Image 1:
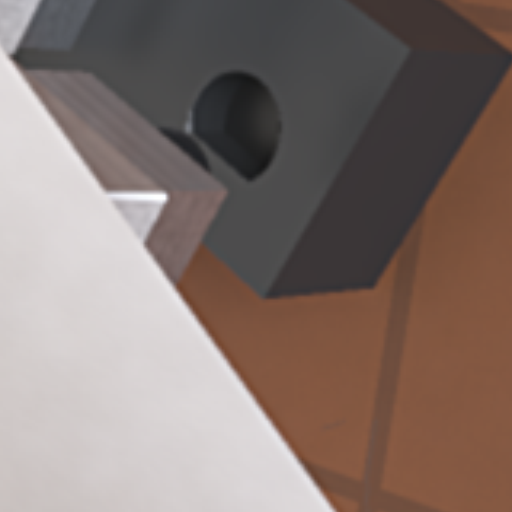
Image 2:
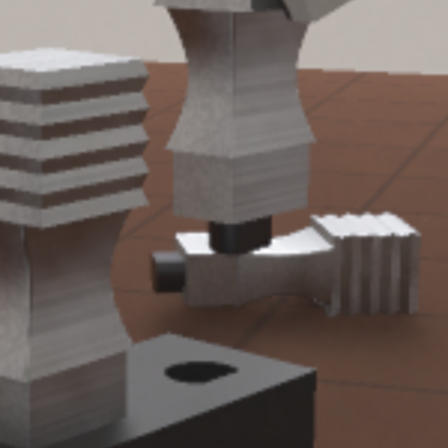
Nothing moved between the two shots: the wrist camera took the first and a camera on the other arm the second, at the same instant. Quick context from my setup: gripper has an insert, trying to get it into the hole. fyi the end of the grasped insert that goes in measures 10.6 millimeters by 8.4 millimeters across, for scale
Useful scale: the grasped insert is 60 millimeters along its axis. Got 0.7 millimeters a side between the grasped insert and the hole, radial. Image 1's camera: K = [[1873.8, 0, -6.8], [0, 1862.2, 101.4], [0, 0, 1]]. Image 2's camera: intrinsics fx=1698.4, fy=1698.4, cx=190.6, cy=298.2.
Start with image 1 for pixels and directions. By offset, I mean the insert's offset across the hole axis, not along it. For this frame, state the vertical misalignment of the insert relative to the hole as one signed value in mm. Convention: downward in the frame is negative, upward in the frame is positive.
-5.5 mm
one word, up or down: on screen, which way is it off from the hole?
down
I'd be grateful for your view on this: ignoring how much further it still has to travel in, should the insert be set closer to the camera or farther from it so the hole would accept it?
farther
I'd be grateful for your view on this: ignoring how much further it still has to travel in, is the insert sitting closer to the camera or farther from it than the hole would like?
closer
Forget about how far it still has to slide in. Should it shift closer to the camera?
No
